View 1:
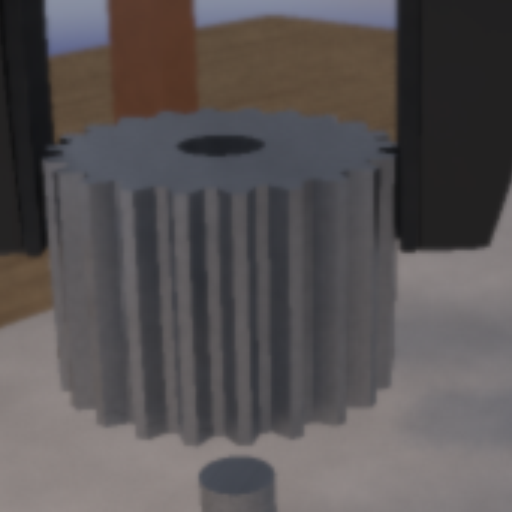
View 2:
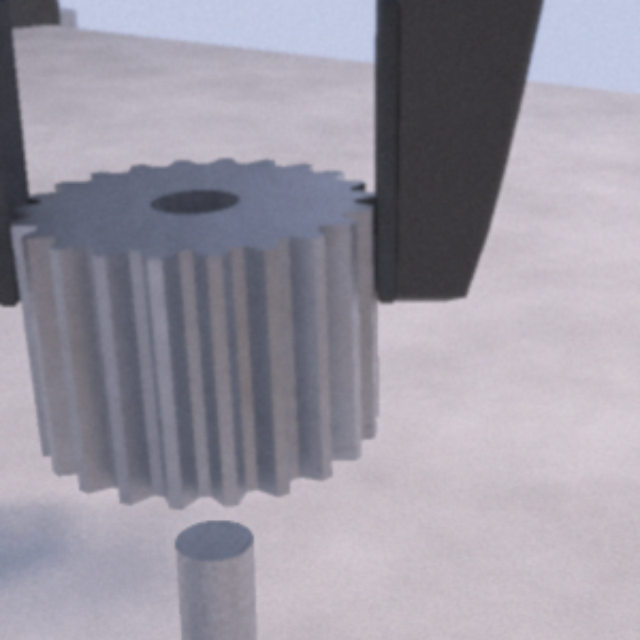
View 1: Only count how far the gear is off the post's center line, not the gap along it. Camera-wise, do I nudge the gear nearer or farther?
farther
